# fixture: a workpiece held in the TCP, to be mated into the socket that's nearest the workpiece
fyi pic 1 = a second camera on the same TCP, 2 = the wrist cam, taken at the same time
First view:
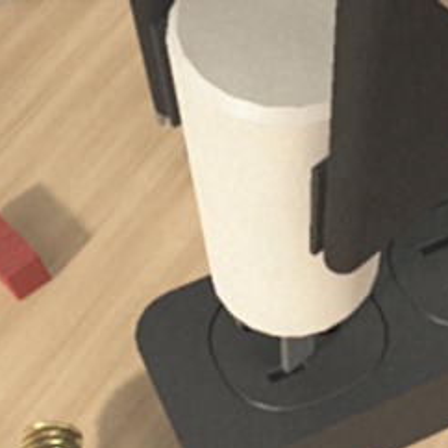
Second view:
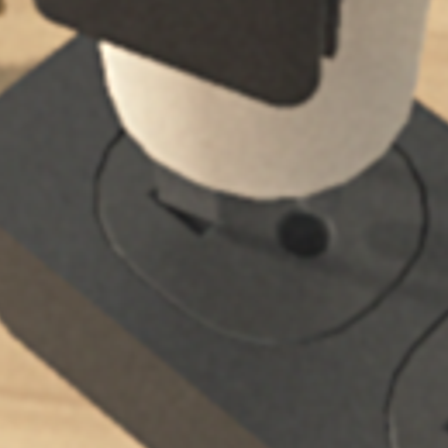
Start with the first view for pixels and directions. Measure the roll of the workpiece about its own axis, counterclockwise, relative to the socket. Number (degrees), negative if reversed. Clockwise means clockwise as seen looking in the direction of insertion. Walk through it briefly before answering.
Across its tip, its midline runs from (262, 348) to (326, 295)
Matched to the socket, that would run from (254, 337) to (334, 304)
So it's rolled about 18° counterclockwise
So: 18

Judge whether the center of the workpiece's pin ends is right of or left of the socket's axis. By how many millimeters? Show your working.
Tip at (295, 321), socket at (297, 334)
Gap along the axis ≈ 4.0 mm
Pushed straight in, it lands at (296, 333)
Its miss has a component of 0.8 px left
Scale that way ≈ 5.24 px/mm
Offset = 0.8 / 5.24 = 0.2 mm
So: 0.2 mm left

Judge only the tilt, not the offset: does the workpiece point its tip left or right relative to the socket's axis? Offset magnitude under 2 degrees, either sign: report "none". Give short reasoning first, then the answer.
Tip at (295, 321)
50 mm back along its center line: (292, 117)
If it were straight, that would be at (264, 88)
The difference has a component of 24.4 px right
At about 7.97 px/mm, that's 24.4 / 7.97 = 3.1 mm
Its top leans asin(3.1 / 50) = 4° that way, so its tip points left
So: left

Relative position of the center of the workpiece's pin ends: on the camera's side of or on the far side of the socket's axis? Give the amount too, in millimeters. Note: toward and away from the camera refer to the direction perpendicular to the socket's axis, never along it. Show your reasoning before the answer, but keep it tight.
The first view: tip at (295, 321), socket at (297, 334)
The second view: tip at (264, 174), socket at (262, 199)
Let g be the gap along the axis, d the offset away from the first view's camera, and s the offset to the right in the first view
s ≈ -0.2 mm
In the first view it looks 2.4 mm out along the axis: 0.57 g + 0.82 d = 2.4
In the second view it looks 0.0 mm across the axis (right is positive): 0.82 d + 0.57 s = 0.0
Solving: g = 4.0 mm, d = 0.1 mm
So: 0.1 mm to the far side
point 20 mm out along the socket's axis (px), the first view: (288, 265)
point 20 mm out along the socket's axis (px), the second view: (274, 69)
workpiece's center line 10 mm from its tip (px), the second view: (264, 119)
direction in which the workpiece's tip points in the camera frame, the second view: [0.00, 0.32, 0.95]
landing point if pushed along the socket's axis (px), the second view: (262, 198)

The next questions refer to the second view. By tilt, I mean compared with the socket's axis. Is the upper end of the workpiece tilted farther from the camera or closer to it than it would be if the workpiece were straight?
closer

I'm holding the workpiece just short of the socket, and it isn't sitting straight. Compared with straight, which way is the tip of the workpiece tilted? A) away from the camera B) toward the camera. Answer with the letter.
A
